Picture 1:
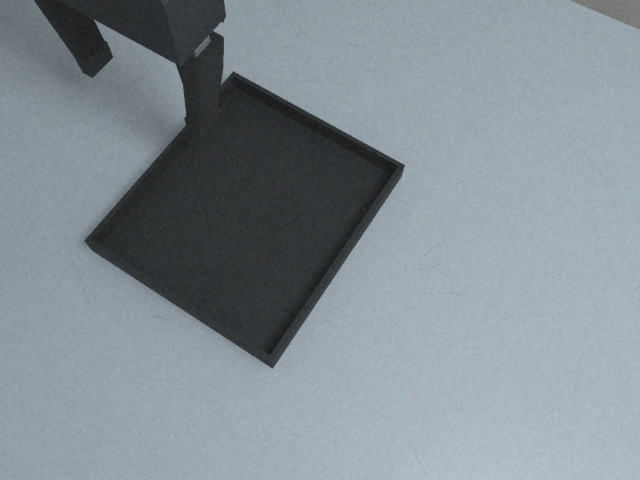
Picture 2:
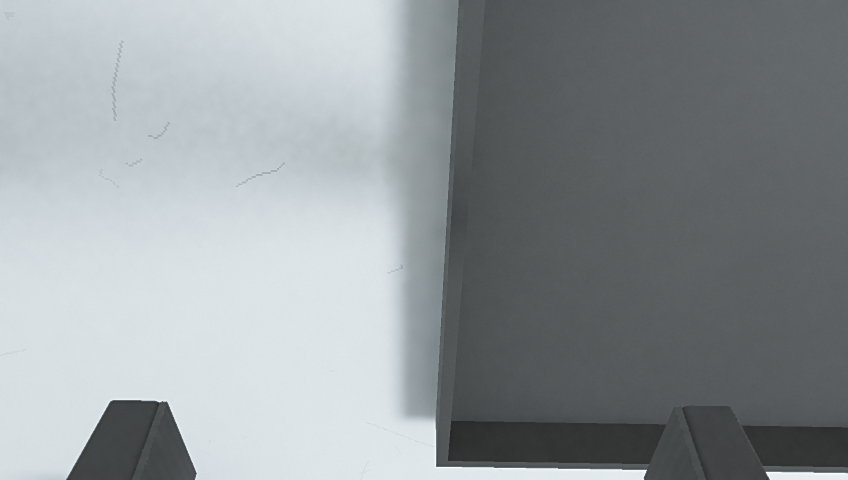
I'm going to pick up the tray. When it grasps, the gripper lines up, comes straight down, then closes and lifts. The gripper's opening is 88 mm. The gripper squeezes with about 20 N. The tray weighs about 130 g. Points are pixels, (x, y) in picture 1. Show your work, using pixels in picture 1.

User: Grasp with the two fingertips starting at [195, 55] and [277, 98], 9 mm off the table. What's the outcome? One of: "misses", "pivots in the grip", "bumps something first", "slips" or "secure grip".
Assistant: Way in: a finger hits the tray at [272, 97].
Answer: bumps something first
